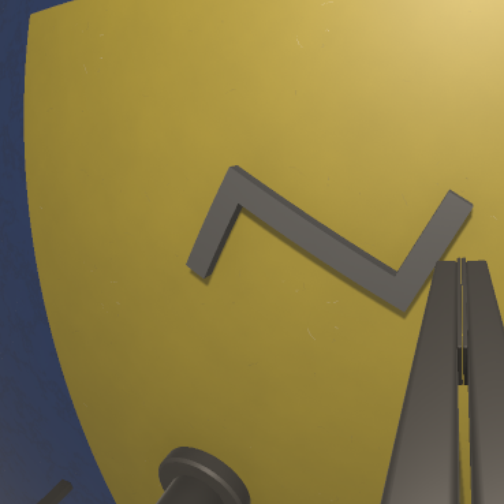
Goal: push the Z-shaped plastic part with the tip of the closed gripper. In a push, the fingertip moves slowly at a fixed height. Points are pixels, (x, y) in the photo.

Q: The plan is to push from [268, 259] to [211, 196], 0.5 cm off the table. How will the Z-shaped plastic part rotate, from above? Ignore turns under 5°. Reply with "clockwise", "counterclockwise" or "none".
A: clockwise
